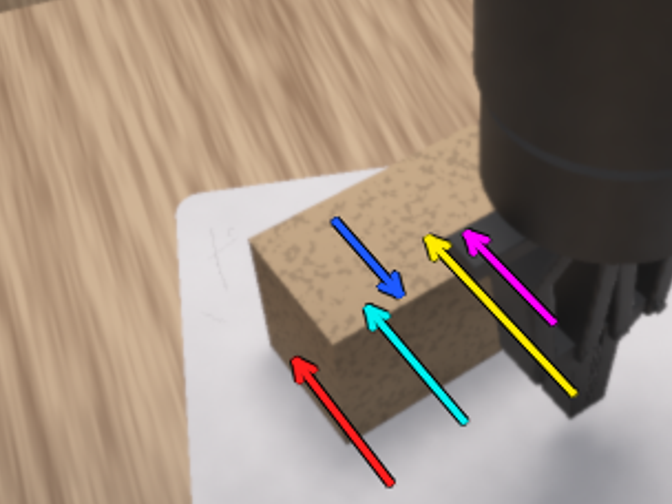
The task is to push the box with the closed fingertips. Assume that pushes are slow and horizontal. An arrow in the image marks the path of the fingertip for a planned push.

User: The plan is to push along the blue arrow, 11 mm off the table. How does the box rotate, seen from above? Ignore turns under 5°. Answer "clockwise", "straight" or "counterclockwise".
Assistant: straight
